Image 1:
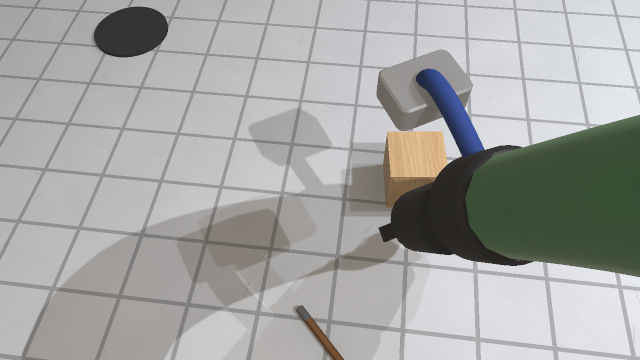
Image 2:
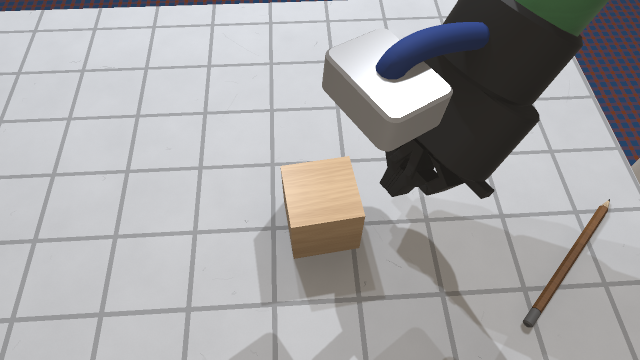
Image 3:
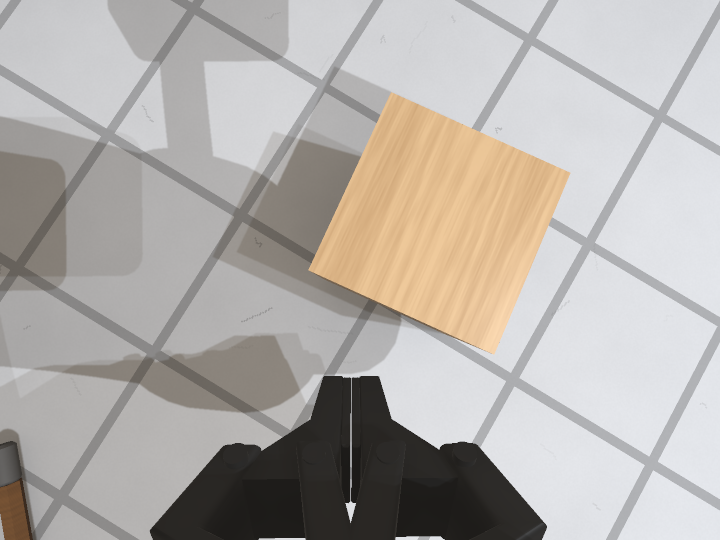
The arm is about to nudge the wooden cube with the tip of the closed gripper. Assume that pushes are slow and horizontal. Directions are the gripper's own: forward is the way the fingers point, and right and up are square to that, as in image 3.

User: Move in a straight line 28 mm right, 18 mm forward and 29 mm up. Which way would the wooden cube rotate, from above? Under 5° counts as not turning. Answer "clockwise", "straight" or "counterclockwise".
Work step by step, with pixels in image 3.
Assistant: The push goes from (351, 404) to (453, 275).
In image 3, it goes mostly up.
The center of mass is at (422, 236). Projected to the push's height, it's at (432, 228).
The push's line passes right of the center of mass.
Pushing up, right of the center of mass, turns it counterclockwise.
Answer: counterclockwise

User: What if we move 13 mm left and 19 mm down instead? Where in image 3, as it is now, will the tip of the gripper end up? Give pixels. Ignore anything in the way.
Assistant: (304, 452)

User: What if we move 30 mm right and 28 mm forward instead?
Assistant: (440, 338)

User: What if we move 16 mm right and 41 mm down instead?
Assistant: (402, 496)

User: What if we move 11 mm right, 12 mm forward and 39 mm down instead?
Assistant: (384, 460)

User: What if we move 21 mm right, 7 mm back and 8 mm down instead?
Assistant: (431, 446)
